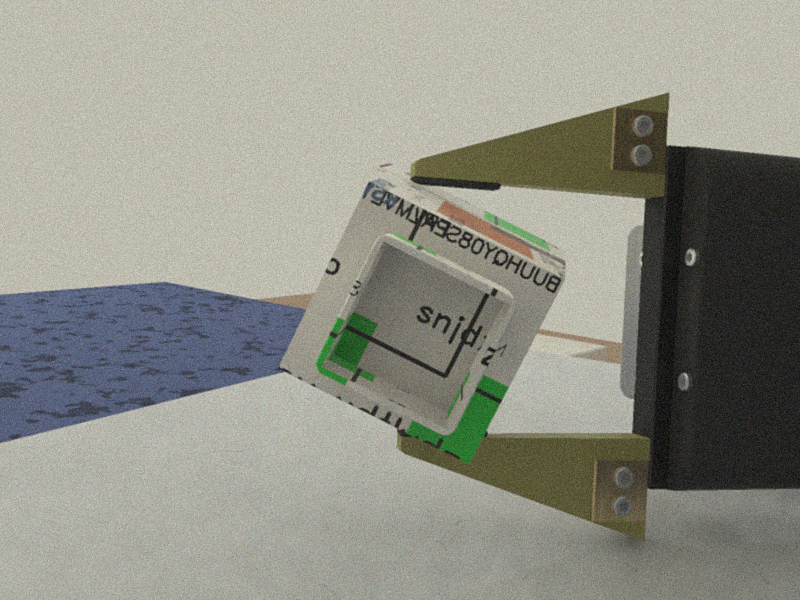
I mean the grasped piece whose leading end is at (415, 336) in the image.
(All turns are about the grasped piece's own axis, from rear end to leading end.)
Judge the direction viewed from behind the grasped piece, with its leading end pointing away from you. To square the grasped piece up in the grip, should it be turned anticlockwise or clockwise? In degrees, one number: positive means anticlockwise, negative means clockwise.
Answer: -24
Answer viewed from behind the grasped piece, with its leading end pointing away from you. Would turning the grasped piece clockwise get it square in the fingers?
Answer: Yes
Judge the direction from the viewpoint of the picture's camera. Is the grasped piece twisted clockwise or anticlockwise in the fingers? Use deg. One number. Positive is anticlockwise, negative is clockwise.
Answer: -24
